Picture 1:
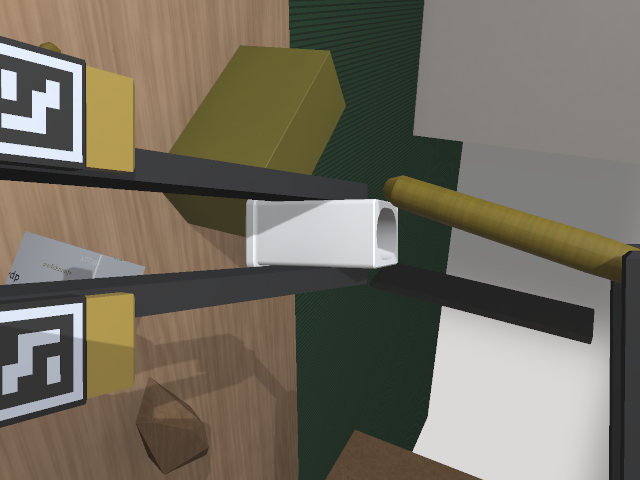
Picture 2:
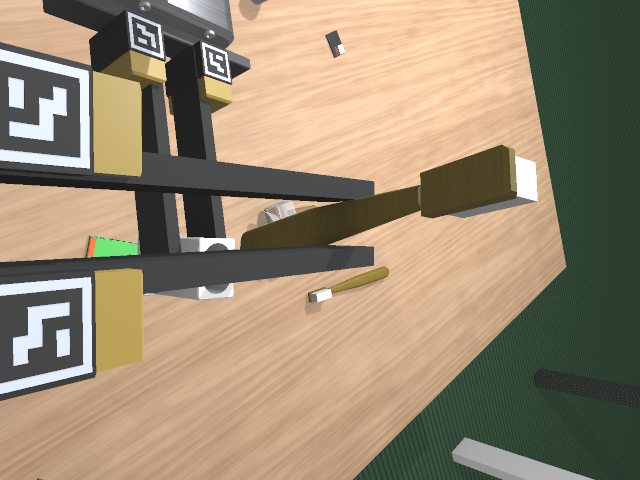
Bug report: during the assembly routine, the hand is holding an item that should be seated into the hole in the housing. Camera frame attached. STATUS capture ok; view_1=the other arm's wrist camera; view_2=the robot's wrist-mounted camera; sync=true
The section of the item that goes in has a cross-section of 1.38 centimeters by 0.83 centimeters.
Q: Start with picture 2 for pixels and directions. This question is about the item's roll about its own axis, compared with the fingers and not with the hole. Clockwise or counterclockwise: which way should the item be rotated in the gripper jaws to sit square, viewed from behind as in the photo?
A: Counterclockwise
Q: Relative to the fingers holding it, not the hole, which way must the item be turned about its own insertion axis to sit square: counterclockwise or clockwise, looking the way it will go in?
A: Counterclockwise
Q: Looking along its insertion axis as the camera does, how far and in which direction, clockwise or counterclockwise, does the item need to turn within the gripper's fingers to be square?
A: It needs to turn 8° counterclockwise in the fingers.
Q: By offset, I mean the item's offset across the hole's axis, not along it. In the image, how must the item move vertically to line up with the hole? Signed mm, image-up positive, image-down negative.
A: -9 mm
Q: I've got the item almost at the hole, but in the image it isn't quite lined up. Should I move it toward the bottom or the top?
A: bottom
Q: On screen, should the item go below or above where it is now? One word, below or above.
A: below
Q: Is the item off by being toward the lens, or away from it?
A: Away from the lens, 12 mm.
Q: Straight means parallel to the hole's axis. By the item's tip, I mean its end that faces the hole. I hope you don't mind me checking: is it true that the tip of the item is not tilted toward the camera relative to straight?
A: Yes
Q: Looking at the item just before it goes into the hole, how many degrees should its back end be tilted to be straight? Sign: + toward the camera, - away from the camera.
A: -19°
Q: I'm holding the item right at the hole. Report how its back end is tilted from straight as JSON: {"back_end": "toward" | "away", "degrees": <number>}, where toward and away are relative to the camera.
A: {"back_end": "toward", "degrees": 19}
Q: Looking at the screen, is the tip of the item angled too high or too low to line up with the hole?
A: Too low
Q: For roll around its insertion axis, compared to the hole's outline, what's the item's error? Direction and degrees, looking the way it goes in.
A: Clockwise 7°
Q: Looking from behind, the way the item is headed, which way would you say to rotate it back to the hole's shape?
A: Counterclockwise.
